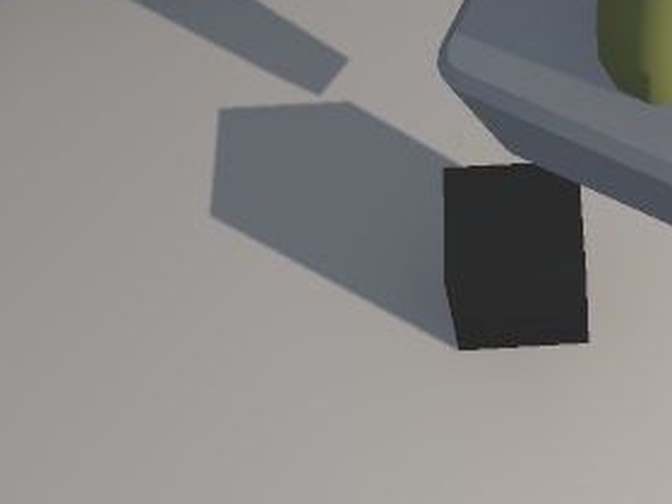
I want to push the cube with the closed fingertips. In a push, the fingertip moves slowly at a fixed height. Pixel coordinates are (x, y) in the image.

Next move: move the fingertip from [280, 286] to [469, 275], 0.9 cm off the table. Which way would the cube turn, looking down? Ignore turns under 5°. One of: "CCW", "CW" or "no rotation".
no rotation
